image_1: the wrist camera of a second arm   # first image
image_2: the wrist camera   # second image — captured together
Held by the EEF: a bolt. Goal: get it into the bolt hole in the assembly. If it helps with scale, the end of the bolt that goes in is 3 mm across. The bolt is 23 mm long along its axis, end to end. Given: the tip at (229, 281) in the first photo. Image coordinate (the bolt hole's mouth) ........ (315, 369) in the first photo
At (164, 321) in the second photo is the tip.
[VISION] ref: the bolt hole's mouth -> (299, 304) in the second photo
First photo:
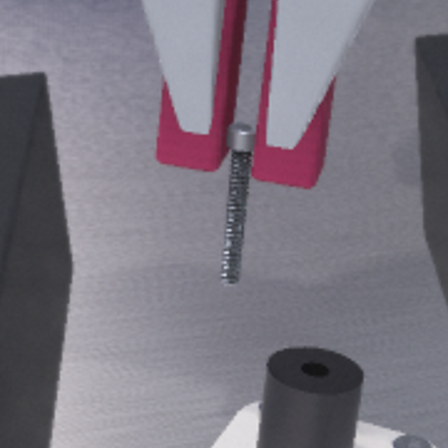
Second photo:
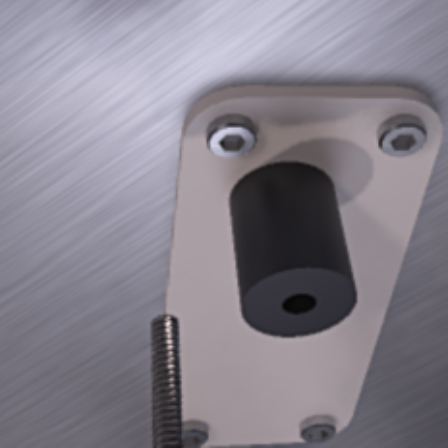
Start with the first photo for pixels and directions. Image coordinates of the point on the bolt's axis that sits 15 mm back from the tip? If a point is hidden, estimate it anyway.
(239, 183)
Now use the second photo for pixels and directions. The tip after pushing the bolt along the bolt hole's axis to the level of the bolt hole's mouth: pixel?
(162, 269)
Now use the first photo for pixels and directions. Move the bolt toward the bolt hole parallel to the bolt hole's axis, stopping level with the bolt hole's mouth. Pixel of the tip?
(224, 321)
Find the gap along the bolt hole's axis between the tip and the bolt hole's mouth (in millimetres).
6
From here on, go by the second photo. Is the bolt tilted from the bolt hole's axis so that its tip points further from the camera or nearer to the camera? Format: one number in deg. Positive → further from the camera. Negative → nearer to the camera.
0
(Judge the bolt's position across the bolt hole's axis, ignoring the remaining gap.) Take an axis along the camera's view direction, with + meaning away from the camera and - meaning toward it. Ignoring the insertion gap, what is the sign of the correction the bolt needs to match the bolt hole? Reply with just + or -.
+
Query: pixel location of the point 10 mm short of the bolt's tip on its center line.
(167, 414)
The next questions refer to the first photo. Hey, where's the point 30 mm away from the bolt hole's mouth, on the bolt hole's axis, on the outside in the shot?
(343, 163)
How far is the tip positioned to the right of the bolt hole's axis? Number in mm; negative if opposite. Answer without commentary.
-13
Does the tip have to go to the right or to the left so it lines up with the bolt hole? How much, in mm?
13 mm right
